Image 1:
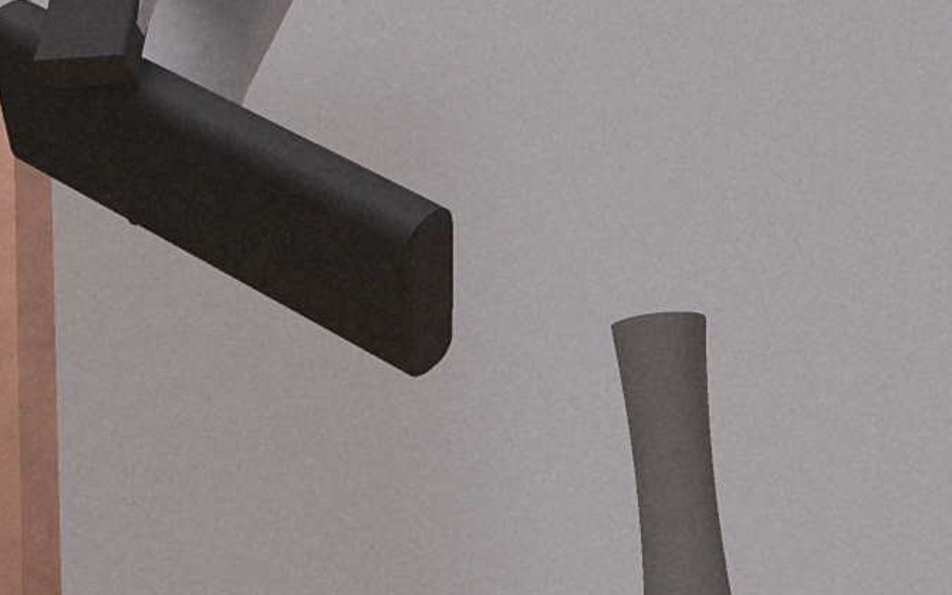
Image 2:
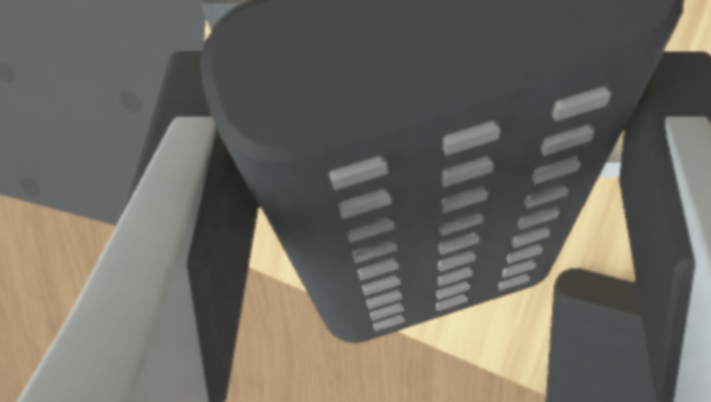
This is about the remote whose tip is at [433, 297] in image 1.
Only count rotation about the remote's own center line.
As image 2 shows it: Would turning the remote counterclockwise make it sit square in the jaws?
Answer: no
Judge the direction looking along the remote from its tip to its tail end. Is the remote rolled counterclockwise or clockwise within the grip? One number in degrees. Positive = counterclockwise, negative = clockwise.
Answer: -18
